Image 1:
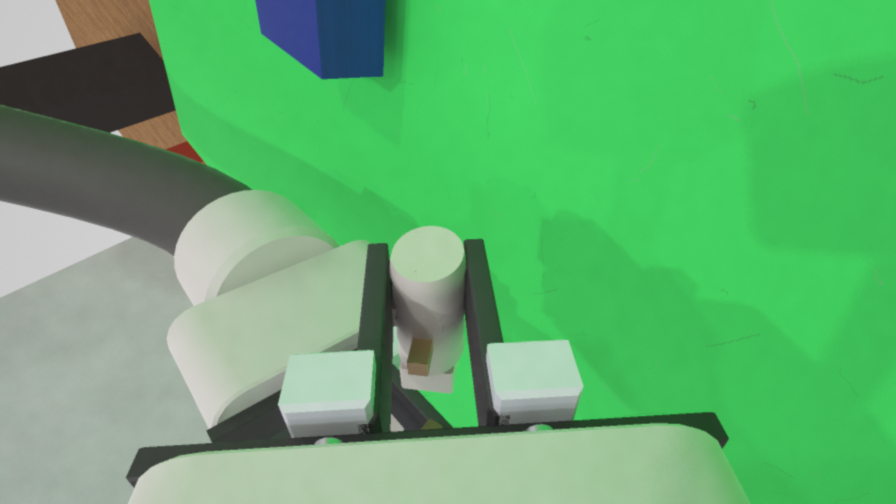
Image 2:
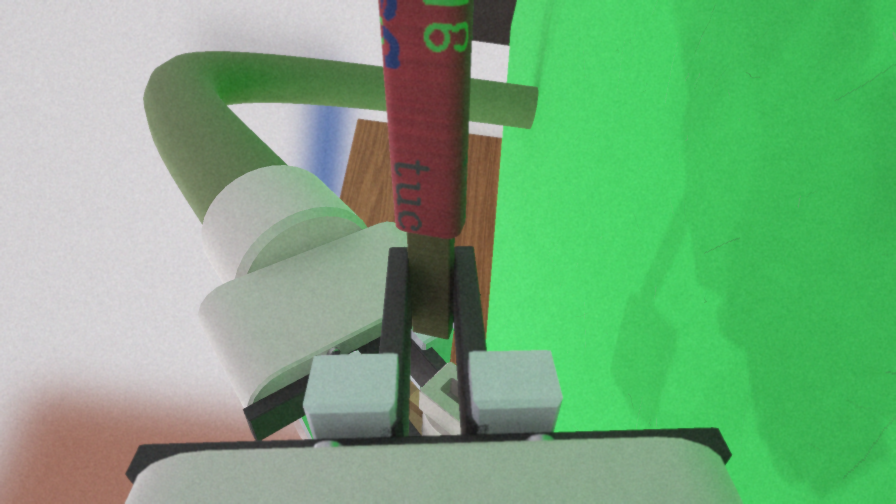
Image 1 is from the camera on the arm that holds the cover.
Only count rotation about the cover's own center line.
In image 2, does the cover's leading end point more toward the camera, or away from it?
Toward
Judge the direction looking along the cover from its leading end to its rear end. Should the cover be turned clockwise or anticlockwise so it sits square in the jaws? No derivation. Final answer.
Clockwise
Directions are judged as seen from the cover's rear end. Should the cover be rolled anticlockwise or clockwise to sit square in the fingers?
Anticlockwise
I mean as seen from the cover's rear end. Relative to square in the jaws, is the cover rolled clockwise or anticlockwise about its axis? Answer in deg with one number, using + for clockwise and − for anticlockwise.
12
